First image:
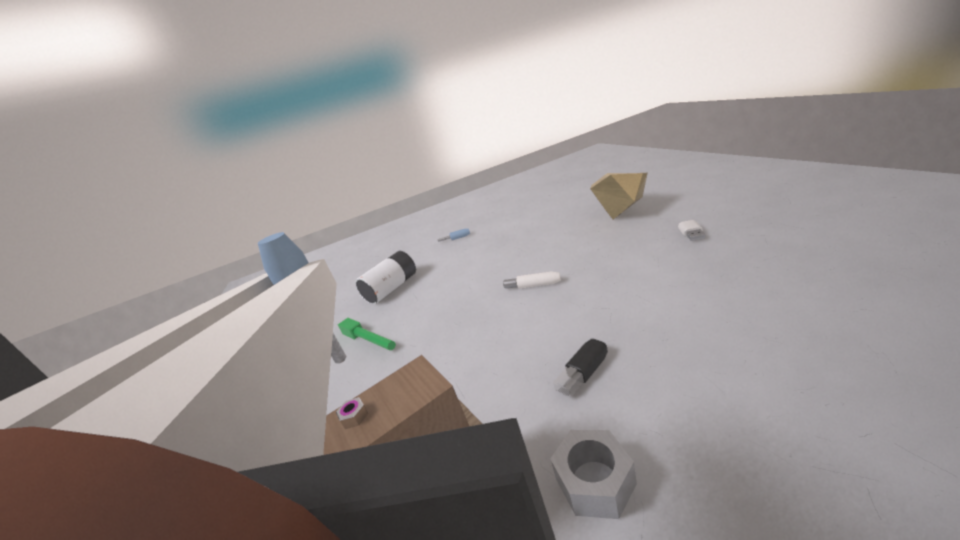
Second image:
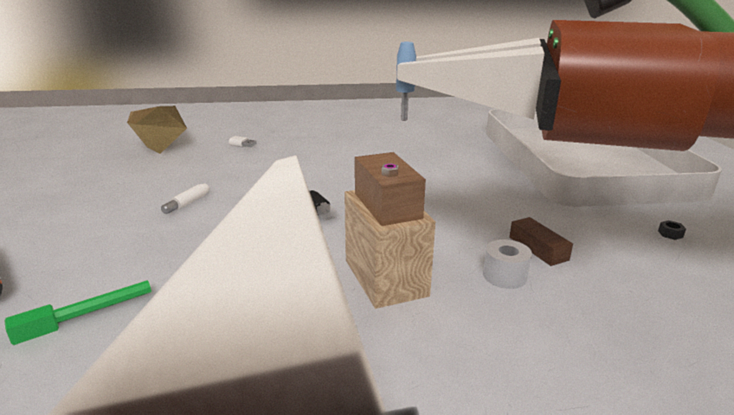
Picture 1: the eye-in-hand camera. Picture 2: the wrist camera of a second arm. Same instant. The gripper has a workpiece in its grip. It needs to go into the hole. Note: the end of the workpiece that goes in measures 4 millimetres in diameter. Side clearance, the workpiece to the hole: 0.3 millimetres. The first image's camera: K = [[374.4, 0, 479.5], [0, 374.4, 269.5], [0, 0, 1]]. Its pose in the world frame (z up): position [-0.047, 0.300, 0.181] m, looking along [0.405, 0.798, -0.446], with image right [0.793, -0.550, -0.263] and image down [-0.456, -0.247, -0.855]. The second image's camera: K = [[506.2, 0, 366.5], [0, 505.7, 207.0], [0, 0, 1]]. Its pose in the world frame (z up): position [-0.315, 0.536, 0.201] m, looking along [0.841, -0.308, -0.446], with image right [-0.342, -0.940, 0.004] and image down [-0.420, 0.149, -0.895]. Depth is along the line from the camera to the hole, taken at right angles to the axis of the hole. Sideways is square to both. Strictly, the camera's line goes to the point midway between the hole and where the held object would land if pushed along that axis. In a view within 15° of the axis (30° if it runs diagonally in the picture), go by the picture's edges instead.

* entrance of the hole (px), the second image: (390, 166)
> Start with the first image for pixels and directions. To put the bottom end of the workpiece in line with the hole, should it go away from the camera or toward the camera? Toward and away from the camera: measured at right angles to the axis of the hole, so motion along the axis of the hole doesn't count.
away
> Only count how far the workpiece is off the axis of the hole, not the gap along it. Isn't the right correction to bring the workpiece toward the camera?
No
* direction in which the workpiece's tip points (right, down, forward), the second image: [0.00, 0.90, 0.45]
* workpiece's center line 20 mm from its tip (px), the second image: (405, 86)
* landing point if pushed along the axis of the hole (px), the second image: (402, 160)
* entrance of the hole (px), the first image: (349, 407)
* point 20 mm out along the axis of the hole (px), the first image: (325, 368)
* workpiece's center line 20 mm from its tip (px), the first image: (312, 310)
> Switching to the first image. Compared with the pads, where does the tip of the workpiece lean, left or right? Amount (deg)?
0°
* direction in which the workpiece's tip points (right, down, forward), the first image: [0.26, 0.86, 0.45]
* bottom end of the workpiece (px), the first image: (341, 360)
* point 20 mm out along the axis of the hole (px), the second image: (391, 134)
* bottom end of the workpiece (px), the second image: (404, 120)
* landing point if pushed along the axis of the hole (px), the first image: (372, 414)
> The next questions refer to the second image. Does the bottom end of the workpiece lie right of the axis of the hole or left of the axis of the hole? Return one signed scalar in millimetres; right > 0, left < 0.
7.5
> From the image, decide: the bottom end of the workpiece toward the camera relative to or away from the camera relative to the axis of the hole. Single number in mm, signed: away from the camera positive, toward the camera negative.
9.5
